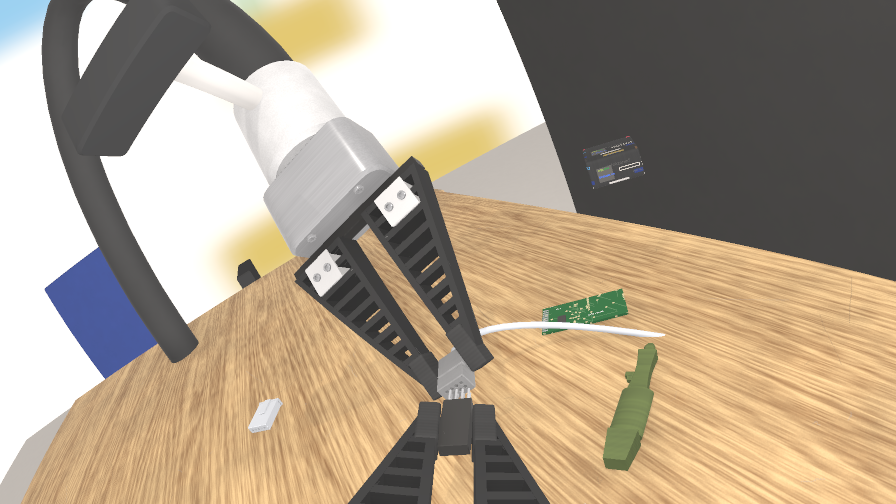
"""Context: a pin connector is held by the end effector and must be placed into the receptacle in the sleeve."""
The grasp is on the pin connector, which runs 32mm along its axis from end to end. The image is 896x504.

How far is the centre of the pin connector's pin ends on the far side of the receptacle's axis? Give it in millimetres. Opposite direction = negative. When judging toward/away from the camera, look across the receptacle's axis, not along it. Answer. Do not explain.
0.4
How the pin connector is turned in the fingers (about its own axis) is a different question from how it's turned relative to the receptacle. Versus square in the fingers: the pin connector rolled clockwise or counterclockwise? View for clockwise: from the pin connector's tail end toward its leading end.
counterclockwise
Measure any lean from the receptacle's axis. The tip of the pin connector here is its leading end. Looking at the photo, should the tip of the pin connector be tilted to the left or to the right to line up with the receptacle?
To the left.
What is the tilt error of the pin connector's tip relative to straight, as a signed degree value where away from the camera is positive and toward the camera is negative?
-3.9°
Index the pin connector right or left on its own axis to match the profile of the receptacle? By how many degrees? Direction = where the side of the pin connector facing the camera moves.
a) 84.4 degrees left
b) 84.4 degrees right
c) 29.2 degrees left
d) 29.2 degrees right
c
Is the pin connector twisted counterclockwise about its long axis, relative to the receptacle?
no
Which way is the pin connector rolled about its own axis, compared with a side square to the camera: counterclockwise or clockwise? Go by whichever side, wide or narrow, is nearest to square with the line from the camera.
counterclockwise
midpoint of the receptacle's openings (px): (456, 389)
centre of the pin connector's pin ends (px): (460, 391)
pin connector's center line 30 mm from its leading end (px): (453, 447)
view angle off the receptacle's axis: 38.3 degrees
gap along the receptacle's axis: 1.2 mm
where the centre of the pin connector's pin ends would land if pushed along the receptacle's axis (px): (460, 390)
